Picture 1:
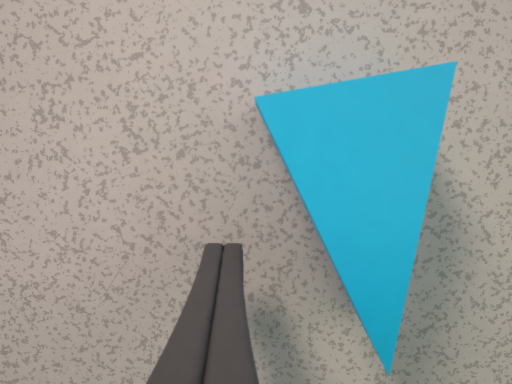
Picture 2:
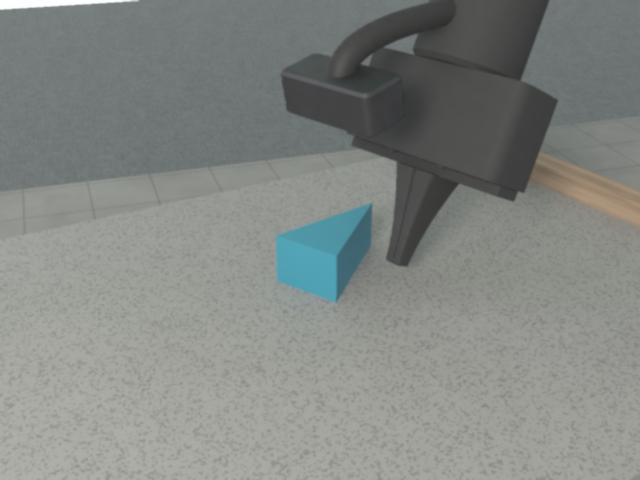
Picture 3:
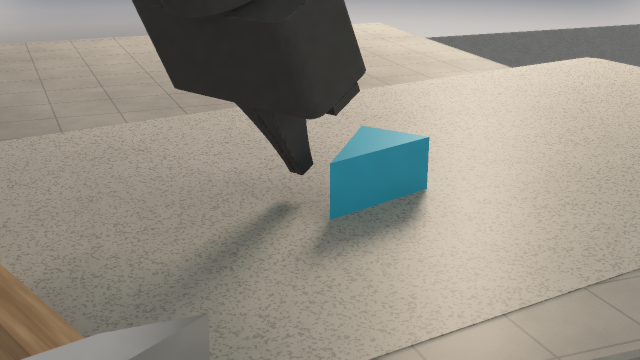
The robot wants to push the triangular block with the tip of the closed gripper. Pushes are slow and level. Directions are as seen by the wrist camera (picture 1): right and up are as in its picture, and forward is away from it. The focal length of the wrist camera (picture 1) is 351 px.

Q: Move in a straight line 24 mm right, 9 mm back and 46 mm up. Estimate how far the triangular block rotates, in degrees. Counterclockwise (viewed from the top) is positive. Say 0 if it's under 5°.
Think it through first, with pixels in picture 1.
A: The push goes from (224, 254) to (316, 76).
In picture 1, it goes mostly up.
The center of mass is at (350, 179).
The push's line passes left of the center of mass.
Pushing up, left of the center of mass, turns it clockwise.
Answer: -31
